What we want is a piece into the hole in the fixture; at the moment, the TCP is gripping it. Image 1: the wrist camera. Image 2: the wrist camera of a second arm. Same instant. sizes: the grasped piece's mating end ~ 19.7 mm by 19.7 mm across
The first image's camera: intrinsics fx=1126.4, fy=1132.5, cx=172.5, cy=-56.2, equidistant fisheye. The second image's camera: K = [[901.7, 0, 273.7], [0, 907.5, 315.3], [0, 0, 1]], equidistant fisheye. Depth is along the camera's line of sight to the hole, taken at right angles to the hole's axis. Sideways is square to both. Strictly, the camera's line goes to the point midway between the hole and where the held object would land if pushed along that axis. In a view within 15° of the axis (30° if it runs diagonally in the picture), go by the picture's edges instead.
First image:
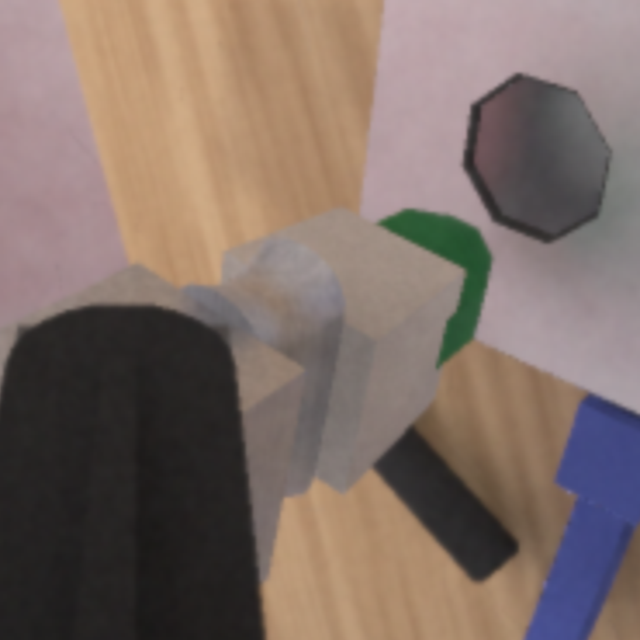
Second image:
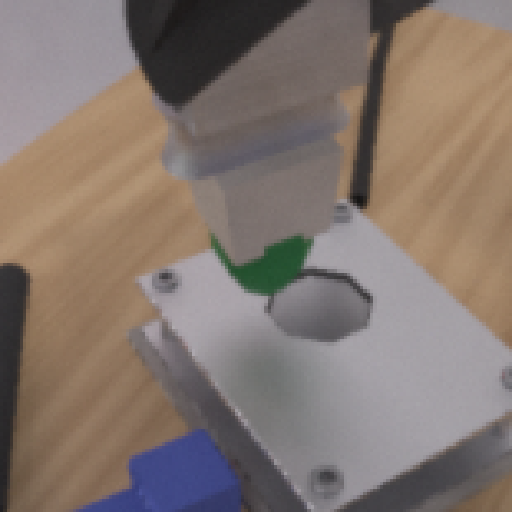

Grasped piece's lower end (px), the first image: [457, 254]
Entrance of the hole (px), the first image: [533, 159]
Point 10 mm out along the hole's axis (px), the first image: [497, 178]
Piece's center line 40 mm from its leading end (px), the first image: [269, 386]
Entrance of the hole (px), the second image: [319, 303]
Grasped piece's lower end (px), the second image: [264, 276]
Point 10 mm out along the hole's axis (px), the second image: [322, 270]
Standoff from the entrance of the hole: 11 mm
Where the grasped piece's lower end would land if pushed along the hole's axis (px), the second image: [264, 314]
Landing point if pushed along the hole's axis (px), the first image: [499, 230]
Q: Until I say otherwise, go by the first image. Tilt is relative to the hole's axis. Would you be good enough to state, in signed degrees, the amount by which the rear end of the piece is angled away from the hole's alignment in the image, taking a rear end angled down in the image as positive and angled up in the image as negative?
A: +4.8°
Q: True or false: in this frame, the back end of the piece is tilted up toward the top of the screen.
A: False
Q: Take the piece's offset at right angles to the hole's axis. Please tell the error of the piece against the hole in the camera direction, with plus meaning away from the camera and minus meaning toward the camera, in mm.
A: +11 mm
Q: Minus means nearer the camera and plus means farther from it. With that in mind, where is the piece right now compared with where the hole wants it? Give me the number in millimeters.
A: +11 mm
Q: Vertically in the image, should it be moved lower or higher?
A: Higher
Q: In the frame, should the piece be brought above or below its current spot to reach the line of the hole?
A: Above
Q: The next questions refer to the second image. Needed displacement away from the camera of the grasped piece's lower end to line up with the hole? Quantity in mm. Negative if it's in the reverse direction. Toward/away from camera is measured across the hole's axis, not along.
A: 4
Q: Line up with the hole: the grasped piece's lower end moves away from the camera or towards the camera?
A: Away
